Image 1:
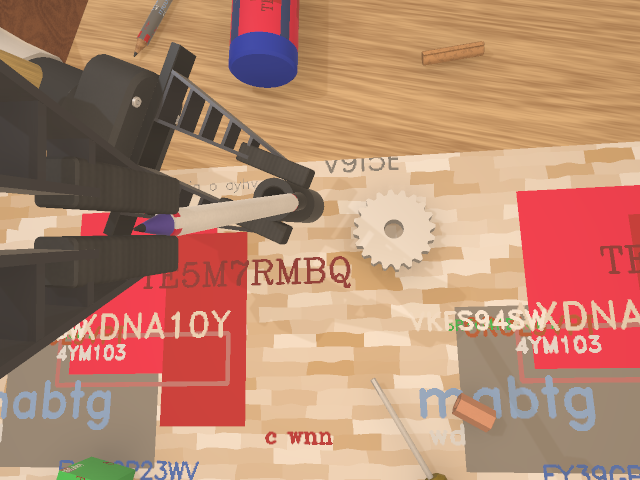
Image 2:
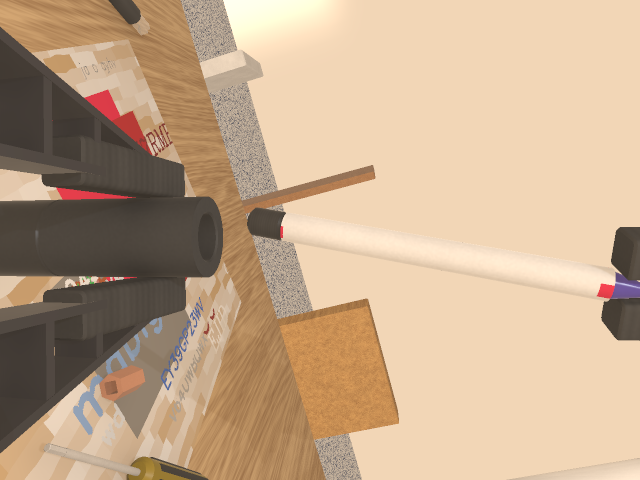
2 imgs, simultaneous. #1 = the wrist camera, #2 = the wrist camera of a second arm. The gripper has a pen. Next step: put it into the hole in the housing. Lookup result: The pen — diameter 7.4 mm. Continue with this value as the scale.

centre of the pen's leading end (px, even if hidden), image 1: (299, 201)
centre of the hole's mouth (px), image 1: (273, 199)
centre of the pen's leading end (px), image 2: (251, 220)
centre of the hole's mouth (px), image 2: (208, 236)
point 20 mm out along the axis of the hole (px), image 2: (291, 236)
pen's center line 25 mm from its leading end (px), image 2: (344, 237)
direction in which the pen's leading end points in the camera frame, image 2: [-0.95, -0.17, 0.25]
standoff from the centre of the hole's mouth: 6 mm
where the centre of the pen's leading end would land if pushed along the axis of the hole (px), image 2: (228, 221)
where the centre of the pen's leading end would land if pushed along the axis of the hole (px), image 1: (303, 201)
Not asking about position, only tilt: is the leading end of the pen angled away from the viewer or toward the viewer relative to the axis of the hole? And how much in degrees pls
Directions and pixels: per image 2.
6° away
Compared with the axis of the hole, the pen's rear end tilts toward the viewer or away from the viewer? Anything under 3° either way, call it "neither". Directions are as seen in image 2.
toward
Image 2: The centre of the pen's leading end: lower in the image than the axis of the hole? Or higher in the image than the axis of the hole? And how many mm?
4 mm higher
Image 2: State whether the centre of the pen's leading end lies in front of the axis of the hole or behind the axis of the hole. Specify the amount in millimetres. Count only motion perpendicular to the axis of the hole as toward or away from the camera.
13 mm behind
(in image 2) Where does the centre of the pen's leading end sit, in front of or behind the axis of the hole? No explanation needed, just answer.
behind
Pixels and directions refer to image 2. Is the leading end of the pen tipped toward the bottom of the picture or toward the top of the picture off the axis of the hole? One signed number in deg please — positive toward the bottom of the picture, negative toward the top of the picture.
-10
